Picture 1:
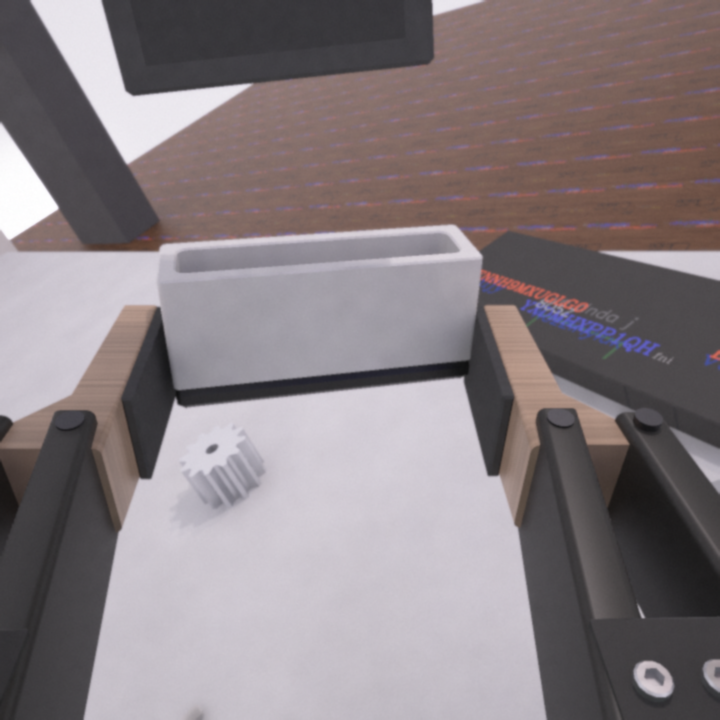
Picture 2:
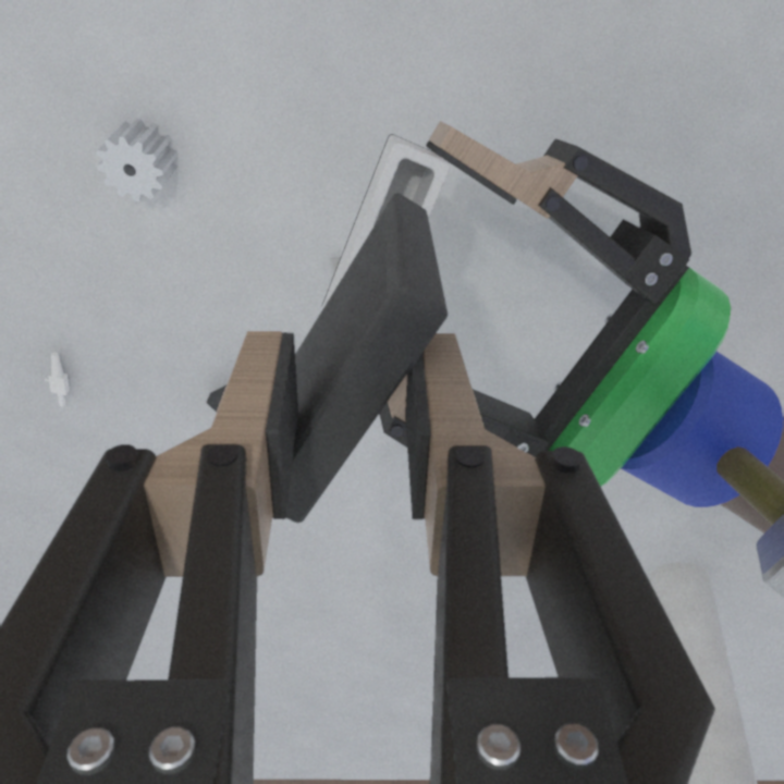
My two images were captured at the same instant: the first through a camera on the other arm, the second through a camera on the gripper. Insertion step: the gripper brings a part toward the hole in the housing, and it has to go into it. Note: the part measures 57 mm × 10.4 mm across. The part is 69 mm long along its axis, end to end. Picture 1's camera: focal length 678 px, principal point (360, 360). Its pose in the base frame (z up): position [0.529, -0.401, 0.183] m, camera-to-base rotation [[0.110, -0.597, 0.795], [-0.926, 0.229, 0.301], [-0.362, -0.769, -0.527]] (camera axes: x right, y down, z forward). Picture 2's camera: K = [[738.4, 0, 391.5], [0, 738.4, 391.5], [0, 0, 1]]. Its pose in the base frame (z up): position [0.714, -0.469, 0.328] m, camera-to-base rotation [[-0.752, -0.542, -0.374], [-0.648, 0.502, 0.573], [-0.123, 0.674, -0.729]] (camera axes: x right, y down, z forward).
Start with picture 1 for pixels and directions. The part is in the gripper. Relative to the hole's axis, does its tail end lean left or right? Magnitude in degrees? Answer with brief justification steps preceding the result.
Leading end at (281, 76)
10 mm back along its center line: (272, 17)
If it were straight, that would be at (278, 17)
The difference has a component of 5.7 px left
At about 5.57 px/mm, that's 5.7 / 5.57 = 1.0 mm
Its tail end leans asin(1.0 / 10) = 6° that way, so its leading end points right
Answer: left, 6 degrees
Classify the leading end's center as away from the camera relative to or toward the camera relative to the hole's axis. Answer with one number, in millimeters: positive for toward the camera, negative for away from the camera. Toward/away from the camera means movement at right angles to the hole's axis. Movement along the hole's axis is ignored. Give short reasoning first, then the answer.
Picture 1: leading end at (281, 76), hole at (320, 250)
Picture 2: leading end at (356, 288), hole at (382, 252)
Let g be the gap along the axis, d the offset away from picture 1's camera, and s the offset to the right in picture 1
s ≈ -6.4 mm
In picture 1 it looks 32.5 mm out along the axis: 0.92 g + 0.4 d + 0.01 s = 32.5
In picture 2 it looks 7.8 mm out along the axis: 0.23 g - 0.66 d - 0.72 s = 7.8
Solving: g = 32.6 mm, d = 6.5 mm
Answer: -6.5
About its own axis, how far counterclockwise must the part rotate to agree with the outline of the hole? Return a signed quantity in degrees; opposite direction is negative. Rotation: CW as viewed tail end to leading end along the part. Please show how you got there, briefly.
Across its leading end, its midline runs from (137, 91) to (426, 60)
Matched to the hole, that would run from (133, 96) to (421, 57)
So it's rolled about 9° clockwise
Answer: 9
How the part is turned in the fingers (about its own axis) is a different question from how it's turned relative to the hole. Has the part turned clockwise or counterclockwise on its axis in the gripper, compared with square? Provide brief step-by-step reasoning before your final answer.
Across its leading end, its midline runs from (137, 91) to (426, 60)
Square in the fingers, that would run from (140, 106) to (399, 51)
So it's rolled about 30° clockwise
Answer: clockwise
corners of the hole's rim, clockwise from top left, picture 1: (176, 249), (446, 230), (463, 251), (175, 273)
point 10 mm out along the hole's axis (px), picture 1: (318, 203)
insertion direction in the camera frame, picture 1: [-0.01, 0.84, 0.54]
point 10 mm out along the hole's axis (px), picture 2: (384, 260)
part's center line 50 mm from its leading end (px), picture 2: (350, 372)
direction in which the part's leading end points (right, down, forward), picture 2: [-0.01, -0.48, 0.88]
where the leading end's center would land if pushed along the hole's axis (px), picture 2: (354, 260)
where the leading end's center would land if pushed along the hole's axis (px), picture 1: (289, 238)
